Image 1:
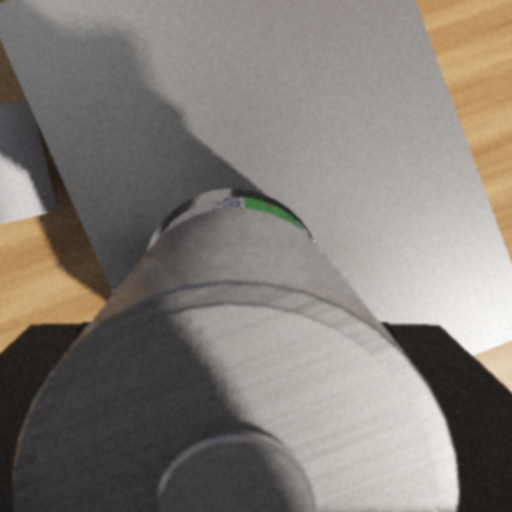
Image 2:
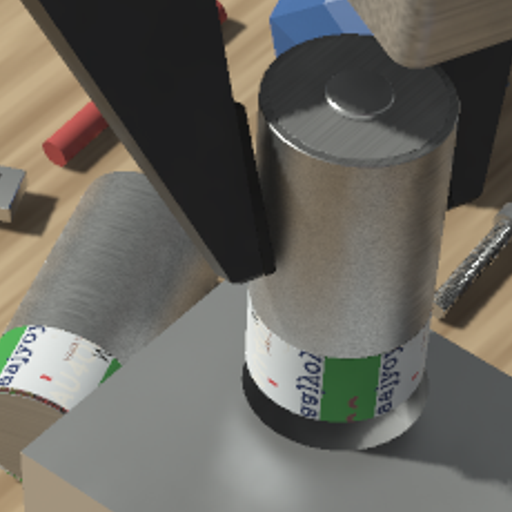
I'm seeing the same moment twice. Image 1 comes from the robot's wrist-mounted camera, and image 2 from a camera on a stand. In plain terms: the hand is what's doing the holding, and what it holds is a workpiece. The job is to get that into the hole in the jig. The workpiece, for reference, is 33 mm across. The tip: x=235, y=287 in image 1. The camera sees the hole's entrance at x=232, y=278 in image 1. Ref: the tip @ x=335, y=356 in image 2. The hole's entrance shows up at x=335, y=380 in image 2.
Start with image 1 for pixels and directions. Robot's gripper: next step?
It's lined up and straight, so push it straight in.
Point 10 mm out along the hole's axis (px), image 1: x=232, y=292
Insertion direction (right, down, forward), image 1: [0.00, -0.10, 0.99]
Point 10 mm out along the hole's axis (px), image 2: x=338, y=343
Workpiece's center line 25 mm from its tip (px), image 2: x=344, y=257
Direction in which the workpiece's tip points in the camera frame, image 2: [-0.09, 0.60, 0.80]
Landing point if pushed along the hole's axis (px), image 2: x=333, y=381
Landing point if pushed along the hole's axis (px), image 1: x=235, y=278
